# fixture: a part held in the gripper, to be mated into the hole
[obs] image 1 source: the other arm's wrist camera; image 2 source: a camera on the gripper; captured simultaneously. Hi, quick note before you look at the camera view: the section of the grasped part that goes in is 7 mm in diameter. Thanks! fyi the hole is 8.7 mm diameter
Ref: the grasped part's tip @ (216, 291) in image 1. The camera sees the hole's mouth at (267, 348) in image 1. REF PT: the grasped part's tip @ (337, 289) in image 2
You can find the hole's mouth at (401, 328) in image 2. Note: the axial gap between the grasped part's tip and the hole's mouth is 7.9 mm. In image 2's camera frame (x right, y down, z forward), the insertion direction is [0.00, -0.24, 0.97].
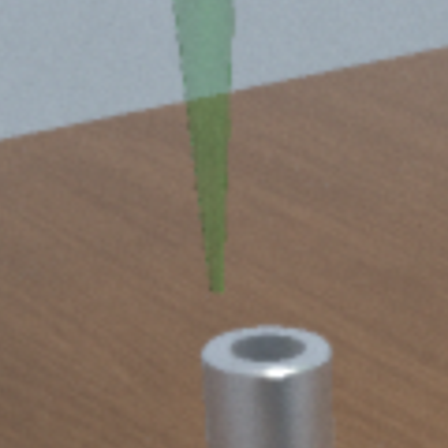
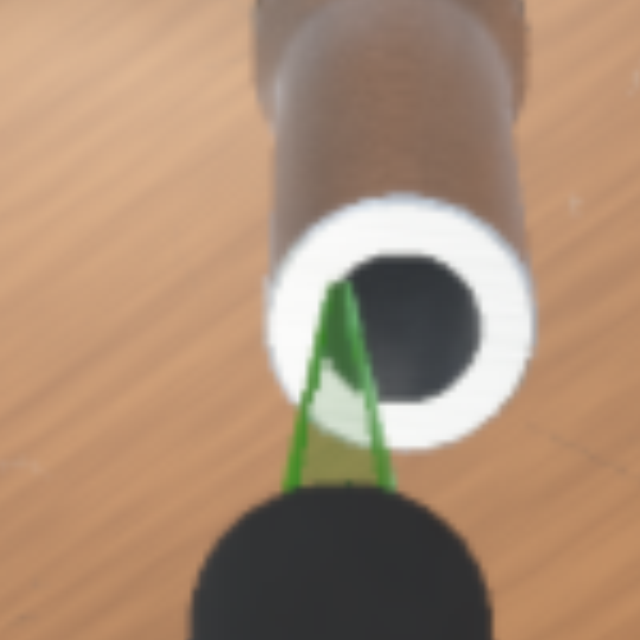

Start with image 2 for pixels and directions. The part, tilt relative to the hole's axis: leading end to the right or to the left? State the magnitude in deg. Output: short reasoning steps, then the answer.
Leading end at (337, 289)
30 mm back along its center line: (339, 531)
If it were straight, that would be at (337, 531)
The difference has a component of 2.4 px to the right
At about 22.82 px/mm, that's 2.4 / 22.82 = 0.1 mm
Its back end leans asin(0.1 / 30) = 0° that way
So: 0°
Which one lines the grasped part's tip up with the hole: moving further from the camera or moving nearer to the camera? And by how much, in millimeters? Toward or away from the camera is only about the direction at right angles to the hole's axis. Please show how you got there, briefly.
Image 2: leading end at (337, 289), hole at (401, 328)
Image 1: leading end at (216, 291), hole at (267, 348)
Let g be the gap along the axis, d the offset away from image 2's camera, and s the offset to the right in image 2
s ≈ -3.3 mm
In image 2 it looks -2.1 mm out along the axis: 0.36 g + 0.93 d + 0.02 s = -2.1
In image 1 it looks 6.2 mm out along the axis: 0.93 g + 0.36 s = 6.2
Solving: g = 7.9 mm, d = -5.3 mm
So: 5.3 mm further
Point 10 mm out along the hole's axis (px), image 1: (265, 263)
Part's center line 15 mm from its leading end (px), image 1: (210, 154)
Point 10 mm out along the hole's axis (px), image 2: (404, 399)
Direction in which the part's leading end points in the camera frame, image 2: [0.00, -0.24, 0.97]
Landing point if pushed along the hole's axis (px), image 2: (337, 236)
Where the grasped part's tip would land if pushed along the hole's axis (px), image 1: (219, 359)
